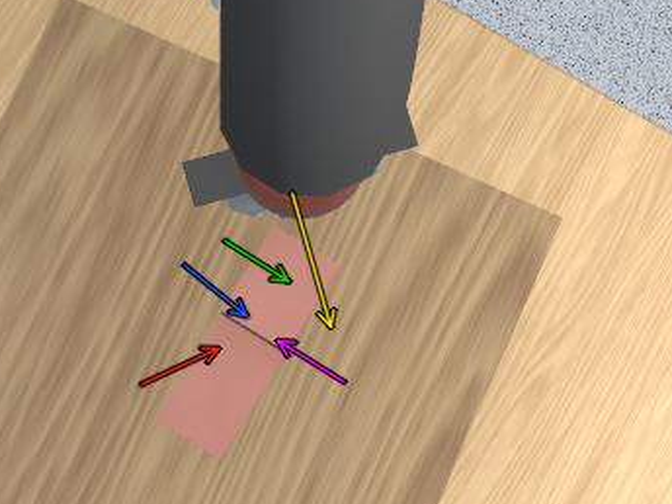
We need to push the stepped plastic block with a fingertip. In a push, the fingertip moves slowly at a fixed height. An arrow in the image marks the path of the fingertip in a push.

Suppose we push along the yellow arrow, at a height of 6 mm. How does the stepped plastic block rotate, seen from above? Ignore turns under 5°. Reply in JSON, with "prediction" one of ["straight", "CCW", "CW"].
{"prediction": "CW"}
